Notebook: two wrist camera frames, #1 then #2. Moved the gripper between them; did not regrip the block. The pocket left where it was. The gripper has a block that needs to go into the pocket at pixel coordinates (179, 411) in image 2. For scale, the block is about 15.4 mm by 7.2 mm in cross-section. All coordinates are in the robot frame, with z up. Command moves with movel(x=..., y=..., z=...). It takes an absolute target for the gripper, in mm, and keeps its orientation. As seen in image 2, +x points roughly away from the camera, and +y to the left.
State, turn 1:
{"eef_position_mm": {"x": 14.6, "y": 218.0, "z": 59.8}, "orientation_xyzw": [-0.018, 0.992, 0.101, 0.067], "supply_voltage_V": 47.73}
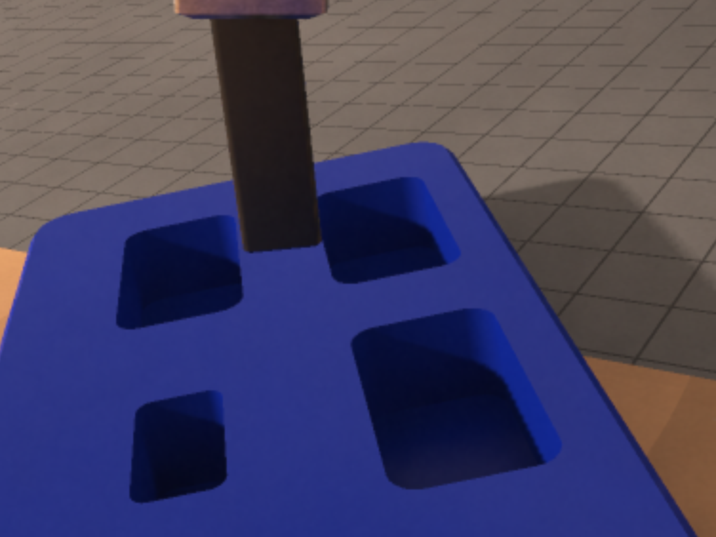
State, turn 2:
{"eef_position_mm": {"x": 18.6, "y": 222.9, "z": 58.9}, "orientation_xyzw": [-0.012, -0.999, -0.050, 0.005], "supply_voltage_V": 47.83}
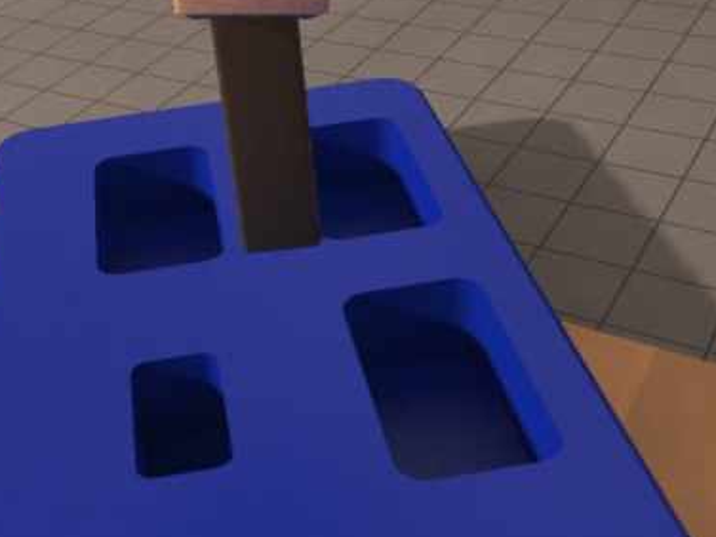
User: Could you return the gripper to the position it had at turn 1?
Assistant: movel(x=14.6, y=218.0, z=59.8)
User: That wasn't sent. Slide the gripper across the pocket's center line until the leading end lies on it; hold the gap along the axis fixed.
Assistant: movel(x=15.6, y=235.4, z=58.9)
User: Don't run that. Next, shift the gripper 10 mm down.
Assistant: movel(x=18.6, y=222.9, z=48.9)
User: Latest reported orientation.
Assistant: [-0.012, -0.999, -0.050, 0.005]
